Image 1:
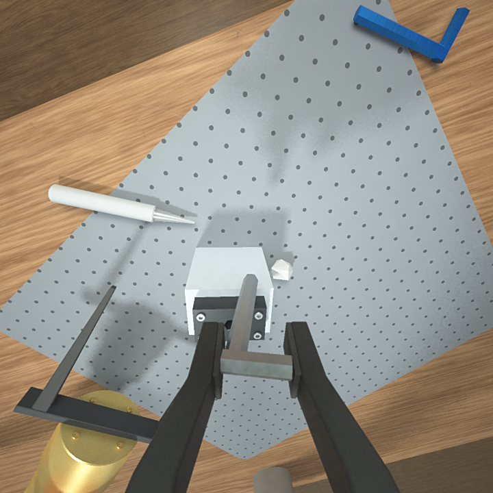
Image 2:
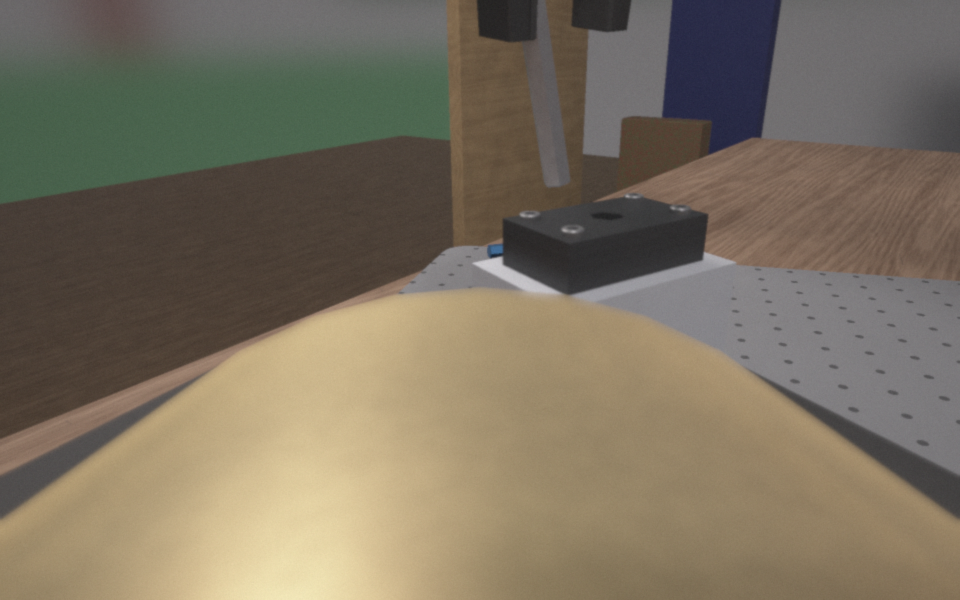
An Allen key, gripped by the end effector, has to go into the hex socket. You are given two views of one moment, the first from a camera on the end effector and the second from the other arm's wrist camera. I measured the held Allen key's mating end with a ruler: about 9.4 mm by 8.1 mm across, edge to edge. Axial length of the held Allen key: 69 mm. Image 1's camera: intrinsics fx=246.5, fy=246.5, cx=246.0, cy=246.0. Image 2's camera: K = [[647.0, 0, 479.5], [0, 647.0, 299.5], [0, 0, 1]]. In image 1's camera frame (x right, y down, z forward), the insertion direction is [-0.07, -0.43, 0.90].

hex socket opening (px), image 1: [231, 325]
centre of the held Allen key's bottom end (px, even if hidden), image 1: [250, 279]
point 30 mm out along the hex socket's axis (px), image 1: [231, 361]
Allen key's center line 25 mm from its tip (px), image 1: [246, 302]
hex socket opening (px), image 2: [607, 215]
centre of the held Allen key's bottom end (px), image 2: [557, 183]
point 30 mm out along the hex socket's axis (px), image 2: [614, 104]
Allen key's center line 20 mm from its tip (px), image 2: [548, 124]
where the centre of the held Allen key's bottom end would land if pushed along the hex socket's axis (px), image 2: [557, 186]
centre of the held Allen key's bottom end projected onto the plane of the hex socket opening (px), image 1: [250, 278]
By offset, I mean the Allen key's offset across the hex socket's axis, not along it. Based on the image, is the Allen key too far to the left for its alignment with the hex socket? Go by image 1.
No
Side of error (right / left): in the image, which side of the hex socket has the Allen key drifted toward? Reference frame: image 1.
Right
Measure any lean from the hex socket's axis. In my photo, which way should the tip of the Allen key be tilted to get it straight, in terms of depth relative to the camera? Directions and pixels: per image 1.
Toward the camera
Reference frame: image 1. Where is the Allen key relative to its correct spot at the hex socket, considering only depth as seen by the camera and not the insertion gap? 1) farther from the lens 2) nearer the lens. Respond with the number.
2
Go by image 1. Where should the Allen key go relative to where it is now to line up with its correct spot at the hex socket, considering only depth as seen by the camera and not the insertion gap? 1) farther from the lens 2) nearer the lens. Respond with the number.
1
